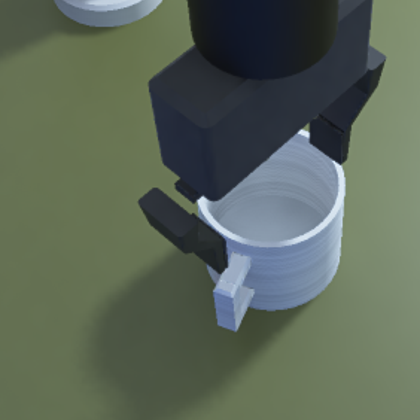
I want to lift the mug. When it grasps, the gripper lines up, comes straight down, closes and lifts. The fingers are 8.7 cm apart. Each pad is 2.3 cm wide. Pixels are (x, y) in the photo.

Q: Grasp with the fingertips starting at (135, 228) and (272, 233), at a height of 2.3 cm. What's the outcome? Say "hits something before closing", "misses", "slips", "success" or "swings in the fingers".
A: success
